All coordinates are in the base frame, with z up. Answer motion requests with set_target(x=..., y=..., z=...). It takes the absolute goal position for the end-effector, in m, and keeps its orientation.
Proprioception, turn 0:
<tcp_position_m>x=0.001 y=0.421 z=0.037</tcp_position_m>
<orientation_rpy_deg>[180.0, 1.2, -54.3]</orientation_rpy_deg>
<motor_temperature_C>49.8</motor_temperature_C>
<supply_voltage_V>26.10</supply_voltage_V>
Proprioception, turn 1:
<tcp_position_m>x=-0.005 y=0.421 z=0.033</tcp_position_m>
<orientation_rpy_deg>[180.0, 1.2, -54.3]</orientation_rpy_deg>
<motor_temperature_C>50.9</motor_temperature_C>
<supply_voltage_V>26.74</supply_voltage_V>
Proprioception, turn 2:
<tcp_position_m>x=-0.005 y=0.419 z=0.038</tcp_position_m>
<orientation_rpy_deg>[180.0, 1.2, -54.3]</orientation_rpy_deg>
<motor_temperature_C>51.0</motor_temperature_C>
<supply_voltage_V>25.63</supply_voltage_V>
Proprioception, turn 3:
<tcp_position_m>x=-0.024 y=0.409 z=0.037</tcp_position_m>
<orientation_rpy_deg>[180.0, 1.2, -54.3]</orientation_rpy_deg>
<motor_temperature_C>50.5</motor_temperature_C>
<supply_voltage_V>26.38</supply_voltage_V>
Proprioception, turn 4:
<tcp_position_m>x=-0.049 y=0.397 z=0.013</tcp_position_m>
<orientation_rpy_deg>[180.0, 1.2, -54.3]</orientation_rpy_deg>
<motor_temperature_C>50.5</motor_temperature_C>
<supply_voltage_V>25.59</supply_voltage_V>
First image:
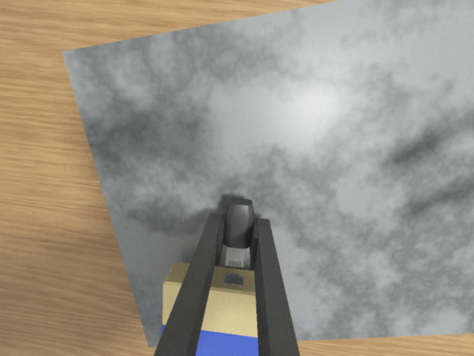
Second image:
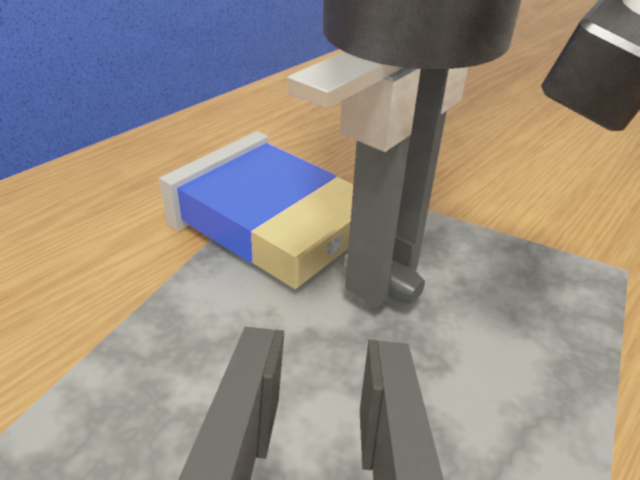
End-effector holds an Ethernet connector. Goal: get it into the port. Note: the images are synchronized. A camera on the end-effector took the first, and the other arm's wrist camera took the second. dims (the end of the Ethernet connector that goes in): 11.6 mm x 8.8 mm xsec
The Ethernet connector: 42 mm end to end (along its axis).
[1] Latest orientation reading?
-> [180.0, 1.2, -54.3]
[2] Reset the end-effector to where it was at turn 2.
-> set_target(x=-0.005, y=0.419, z=0.038)
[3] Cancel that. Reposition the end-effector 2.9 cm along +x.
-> set_target(x=-0.020, y=0.397, z=0.013)
